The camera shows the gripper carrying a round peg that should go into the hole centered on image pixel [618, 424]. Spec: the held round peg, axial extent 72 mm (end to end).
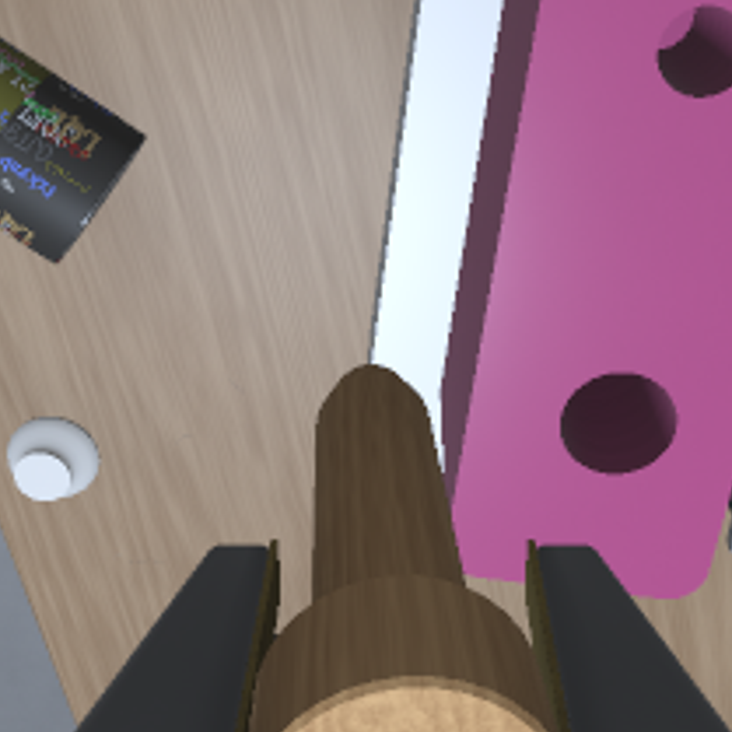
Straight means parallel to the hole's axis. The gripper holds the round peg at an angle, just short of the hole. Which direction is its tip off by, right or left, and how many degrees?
Left, 5 degrees

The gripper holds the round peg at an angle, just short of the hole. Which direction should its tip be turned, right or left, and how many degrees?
Right, 5 degrees

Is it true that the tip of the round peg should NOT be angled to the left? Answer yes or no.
yes

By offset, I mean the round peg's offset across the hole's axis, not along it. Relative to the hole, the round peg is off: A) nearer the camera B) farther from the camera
A

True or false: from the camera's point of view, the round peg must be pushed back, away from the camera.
True

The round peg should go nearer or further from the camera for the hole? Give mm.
Further, 8.8 mm.

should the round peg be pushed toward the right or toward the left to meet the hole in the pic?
toward the right

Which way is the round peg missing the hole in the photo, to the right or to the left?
It's missing it to the left.

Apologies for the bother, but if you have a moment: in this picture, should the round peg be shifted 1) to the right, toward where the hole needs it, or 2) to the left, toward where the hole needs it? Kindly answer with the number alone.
1

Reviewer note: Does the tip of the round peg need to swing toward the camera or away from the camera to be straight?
The tip needs to swing 6° toward the camera.

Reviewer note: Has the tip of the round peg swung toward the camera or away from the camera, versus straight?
The tip has swung 6° away from the camera.
